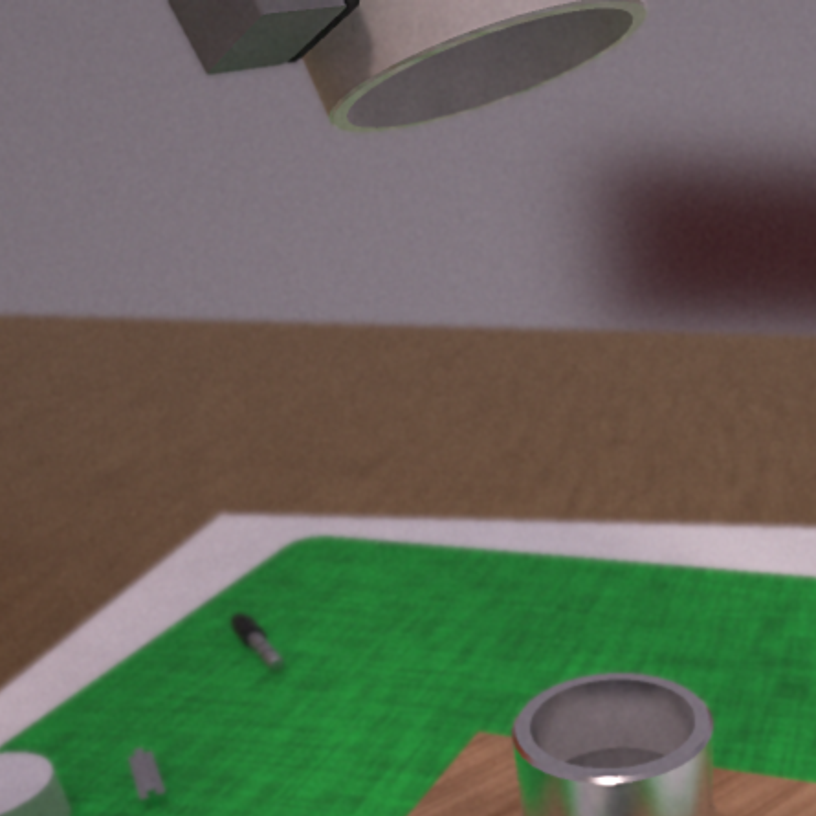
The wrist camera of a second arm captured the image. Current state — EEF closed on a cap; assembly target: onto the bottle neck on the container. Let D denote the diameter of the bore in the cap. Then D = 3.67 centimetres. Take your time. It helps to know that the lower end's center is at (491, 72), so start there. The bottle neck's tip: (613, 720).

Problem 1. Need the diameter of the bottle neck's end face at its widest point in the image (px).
193
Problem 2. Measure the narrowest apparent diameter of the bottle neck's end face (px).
104
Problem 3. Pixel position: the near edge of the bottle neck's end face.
(620, 776)
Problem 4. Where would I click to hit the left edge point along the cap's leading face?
(333, 128)
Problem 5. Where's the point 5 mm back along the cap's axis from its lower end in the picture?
(474, 24)
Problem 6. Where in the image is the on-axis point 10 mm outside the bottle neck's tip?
(610, 671)
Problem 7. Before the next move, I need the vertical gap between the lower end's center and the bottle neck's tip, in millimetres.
94.5
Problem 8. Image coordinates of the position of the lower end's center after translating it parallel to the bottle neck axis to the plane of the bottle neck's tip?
(556, 722)
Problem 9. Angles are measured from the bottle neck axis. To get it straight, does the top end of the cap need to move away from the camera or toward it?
Toward
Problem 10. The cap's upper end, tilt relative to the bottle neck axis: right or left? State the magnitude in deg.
18.0 degrees left
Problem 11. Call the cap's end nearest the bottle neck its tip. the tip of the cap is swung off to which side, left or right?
right
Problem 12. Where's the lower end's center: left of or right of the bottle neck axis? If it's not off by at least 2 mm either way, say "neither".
Left
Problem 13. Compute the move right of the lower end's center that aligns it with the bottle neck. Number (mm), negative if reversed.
9.9
